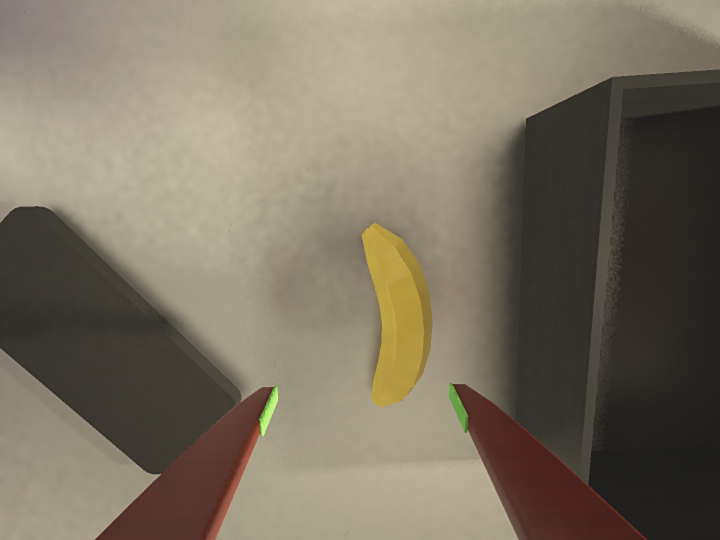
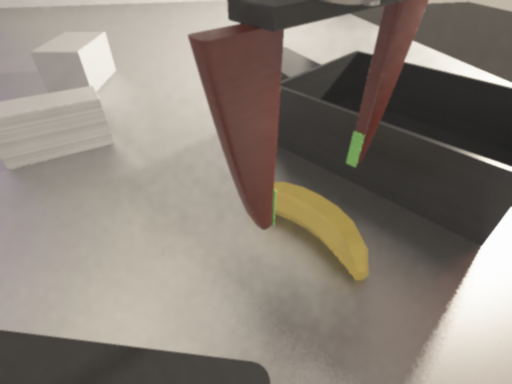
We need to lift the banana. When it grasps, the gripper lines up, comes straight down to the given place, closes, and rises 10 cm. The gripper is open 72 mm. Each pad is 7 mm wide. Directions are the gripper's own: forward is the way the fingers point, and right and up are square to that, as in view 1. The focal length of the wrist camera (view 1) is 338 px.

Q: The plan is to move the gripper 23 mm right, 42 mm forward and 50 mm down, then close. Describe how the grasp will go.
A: The fingers miss it, and close on air.

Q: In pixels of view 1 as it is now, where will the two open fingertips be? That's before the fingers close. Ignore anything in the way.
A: (341, 430) and (467, 428)

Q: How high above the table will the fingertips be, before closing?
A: 13 mm

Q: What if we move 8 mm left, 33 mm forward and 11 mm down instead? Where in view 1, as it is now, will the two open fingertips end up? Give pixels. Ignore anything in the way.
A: (278, 377) and (416, 374)

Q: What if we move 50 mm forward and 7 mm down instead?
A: (299, 353) and (425, 351)

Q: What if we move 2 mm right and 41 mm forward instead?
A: (299, 349) and (433, 347)

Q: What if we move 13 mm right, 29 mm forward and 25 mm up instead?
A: (315, 313) and (462, 310)

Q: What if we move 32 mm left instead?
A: (202, 393) and (373, 390)

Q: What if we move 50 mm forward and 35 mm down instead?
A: (302, 397) and (424, 395)

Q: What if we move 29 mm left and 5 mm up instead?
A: (208, 382) and (380, 379)
